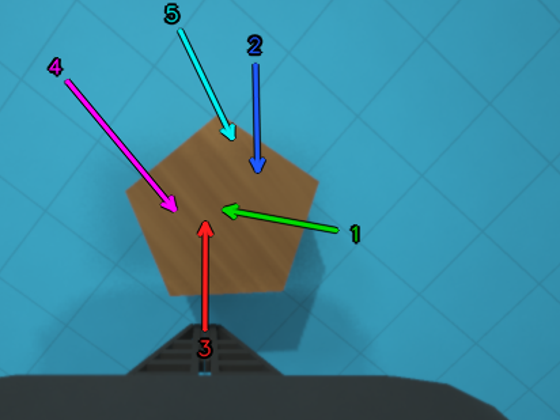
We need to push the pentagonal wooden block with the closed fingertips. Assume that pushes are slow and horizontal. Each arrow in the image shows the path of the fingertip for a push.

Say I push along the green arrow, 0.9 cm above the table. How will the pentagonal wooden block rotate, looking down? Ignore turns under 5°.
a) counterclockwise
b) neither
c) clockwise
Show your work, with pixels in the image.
The push goes from (336, 230) to (224, 209).
In the image, it goes mostly left.
The center of mass is at (221, 209).
The push's line passes through the center of mass.
Pushing left, through the center of mass, slides it with almost no turn.
Answer: b
